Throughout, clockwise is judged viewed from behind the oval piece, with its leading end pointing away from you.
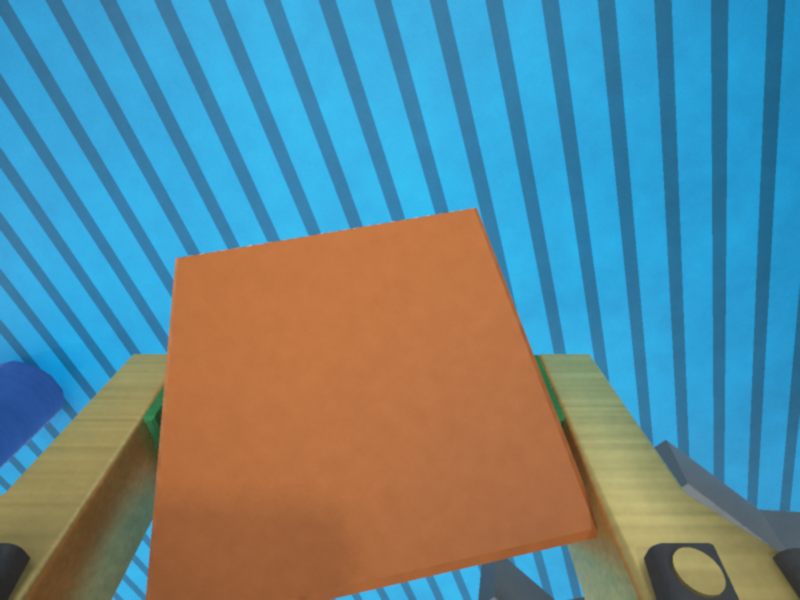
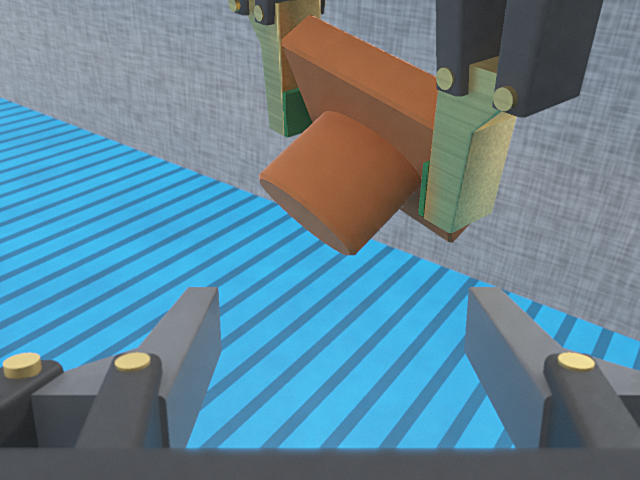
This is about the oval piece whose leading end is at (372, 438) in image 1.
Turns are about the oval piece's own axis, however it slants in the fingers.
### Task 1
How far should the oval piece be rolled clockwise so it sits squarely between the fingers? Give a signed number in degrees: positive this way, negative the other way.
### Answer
11

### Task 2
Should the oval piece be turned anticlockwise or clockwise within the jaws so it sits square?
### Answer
clockwise
